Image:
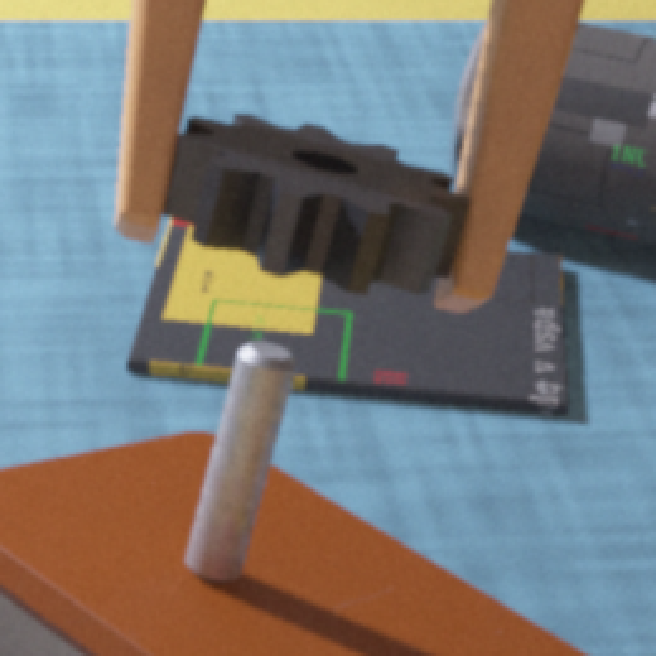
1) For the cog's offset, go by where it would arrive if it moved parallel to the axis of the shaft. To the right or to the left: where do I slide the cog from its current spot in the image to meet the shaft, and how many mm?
To the left, 1 mm
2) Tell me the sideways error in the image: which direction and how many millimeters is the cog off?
Right, 1 mm
